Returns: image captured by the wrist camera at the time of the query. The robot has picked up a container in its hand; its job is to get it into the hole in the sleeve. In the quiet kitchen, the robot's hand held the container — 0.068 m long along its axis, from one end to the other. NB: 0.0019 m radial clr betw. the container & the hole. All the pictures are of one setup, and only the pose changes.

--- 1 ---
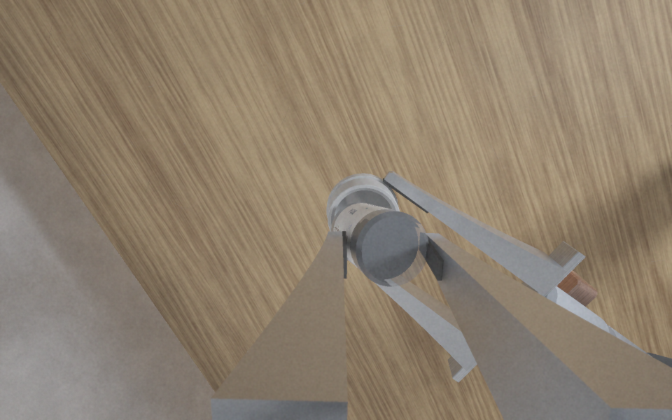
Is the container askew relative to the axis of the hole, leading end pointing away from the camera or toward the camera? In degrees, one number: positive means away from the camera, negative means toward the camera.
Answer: 12.3
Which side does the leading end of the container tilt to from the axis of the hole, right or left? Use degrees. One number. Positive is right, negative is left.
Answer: -12.8
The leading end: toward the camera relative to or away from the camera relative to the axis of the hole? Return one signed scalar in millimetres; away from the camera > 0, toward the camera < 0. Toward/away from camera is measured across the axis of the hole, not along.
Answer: 3.6
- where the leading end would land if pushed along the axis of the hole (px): [356, 226]
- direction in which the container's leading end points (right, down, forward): [-0.18, -0.08, 0.98]
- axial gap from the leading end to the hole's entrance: 4.5 mm

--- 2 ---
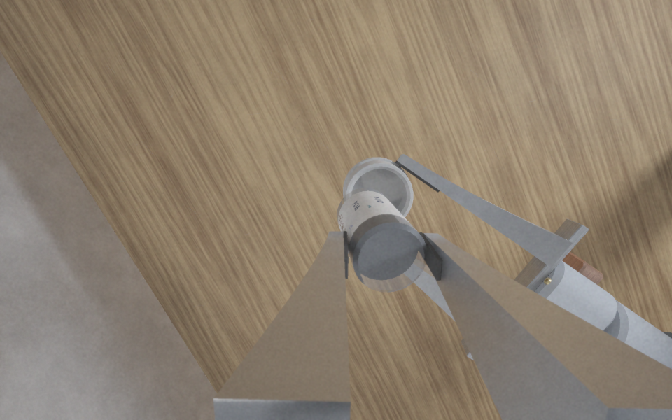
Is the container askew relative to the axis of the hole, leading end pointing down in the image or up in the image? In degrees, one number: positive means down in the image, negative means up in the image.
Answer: -2.4
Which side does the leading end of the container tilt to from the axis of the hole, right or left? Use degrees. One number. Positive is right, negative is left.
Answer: -6.6
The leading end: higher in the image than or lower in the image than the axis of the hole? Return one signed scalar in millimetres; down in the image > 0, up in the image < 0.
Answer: 5.5
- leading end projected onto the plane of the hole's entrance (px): [361, 205]
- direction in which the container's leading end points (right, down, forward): [-0.10, -0.28, 0.95]
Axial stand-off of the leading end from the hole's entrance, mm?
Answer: Can't tell exactly when looking along the axis: roughly 6 to 31 mm. A look from the side would help.

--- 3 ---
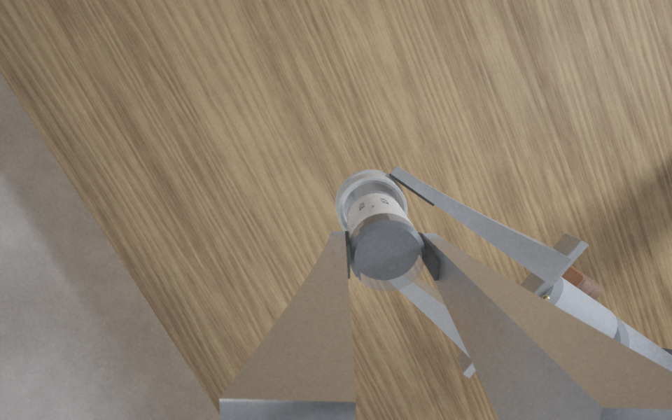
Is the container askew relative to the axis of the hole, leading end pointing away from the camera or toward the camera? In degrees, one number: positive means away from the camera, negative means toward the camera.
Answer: 0.0
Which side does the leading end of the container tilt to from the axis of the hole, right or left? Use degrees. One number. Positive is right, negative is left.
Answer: 0.0
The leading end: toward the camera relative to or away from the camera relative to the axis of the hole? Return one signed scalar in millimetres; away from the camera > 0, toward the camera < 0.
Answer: 0.0
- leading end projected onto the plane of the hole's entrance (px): [372, 211]
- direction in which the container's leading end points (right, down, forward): [0.01, -0.24, 0.97]
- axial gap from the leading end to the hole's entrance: 11.4 mm

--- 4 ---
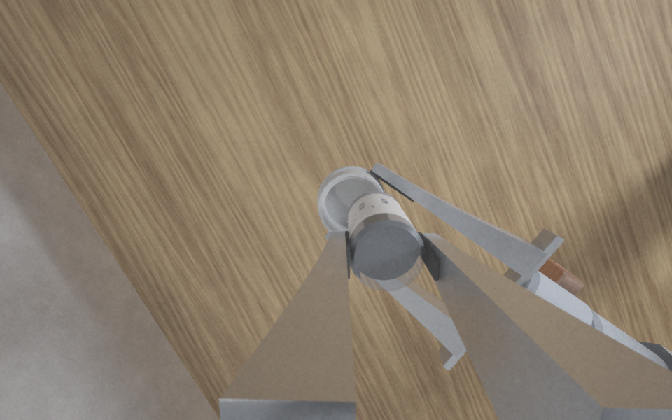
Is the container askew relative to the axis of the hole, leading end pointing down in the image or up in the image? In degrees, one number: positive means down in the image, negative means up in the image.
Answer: 0.6
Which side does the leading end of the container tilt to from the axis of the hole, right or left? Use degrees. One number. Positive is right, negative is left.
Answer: 0.4
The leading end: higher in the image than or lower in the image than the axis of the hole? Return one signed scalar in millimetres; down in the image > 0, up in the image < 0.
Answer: 1.8
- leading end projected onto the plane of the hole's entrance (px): [372, 210]
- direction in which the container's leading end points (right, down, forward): [0.02, -0.24, 0.97]
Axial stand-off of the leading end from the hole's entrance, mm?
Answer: Can't tell exactly when looking along the axis: roughly 1 to 26 mm. A look from the side would help.

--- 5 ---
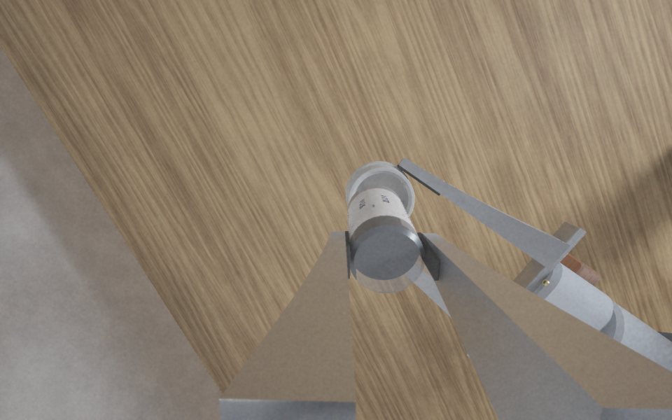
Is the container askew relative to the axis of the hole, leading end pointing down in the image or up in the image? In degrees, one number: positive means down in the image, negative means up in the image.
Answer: -4.6
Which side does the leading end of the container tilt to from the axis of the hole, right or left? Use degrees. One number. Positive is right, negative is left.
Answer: 0.4
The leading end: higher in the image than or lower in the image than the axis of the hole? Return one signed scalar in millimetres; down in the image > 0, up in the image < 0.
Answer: -0.3
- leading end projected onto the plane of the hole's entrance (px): [371, 200]
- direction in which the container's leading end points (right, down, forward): [0.02, -0.33, 0.94]
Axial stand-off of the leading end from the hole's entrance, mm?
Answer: Can't tell exactly when looking along the axis: roughly 10 to 36 mm. A look from the side would help.

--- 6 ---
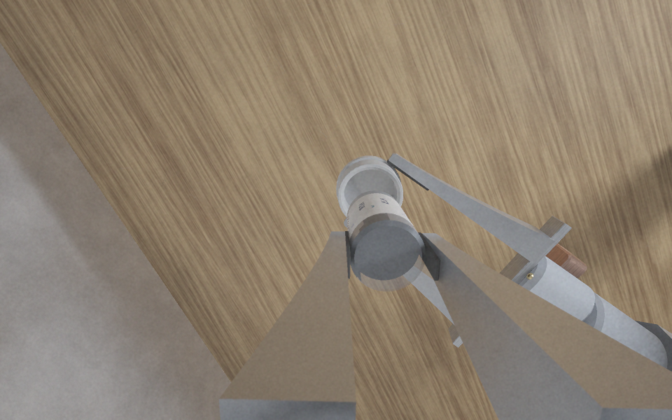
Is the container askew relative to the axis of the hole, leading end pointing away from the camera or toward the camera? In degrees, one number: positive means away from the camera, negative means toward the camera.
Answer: 3.9
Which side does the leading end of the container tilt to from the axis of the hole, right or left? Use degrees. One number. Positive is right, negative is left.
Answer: -1.5
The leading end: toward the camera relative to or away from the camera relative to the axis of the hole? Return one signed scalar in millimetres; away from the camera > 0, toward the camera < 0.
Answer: 3.6
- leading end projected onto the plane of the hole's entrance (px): [370, 201]
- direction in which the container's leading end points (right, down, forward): [0.01, -0.24, 0.97]
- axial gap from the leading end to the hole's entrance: 30.4 mm
